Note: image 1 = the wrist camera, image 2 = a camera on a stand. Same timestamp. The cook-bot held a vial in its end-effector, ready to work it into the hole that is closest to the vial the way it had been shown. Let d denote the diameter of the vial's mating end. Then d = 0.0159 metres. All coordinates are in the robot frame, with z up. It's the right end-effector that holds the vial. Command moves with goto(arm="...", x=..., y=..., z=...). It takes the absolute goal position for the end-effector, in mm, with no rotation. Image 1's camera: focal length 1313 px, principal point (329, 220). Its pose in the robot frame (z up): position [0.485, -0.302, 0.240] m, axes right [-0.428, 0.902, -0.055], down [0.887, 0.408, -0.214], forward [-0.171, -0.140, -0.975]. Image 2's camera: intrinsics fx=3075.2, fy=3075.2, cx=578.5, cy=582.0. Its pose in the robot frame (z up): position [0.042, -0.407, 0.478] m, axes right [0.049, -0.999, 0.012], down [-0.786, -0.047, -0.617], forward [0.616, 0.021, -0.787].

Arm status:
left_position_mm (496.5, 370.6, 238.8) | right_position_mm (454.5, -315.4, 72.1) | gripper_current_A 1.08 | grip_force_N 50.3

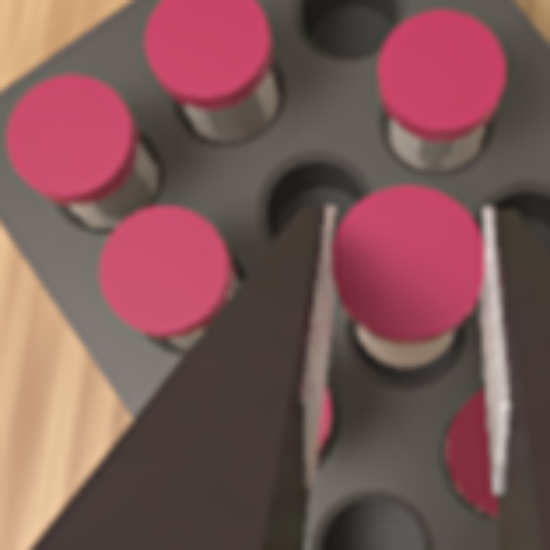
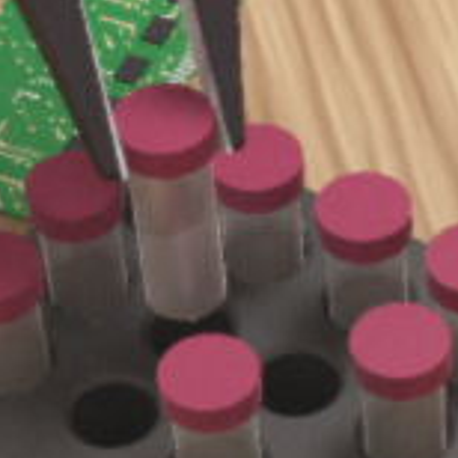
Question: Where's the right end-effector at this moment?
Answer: (454.5, -315.4, 72.1)
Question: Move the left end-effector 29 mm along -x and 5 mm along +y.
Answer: goto(arm="left", x=467.5, y=375.6, z=238.8)
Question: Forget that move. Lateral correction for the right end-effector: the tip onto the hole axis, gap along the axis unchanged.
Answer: goto(arm="right", x=455.0, y=-315.2, z=72.1)
